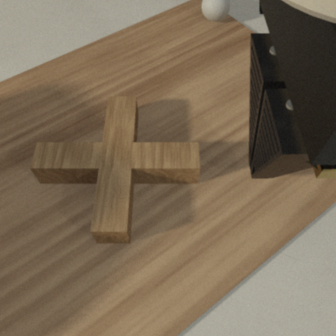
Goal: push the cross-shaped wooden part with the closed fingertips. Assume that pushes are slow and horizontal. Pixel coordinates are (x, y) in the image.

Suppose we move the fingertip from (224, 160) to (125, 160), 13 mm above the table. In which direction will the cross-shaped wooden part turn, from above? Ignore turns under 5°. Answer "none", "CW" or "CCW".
none
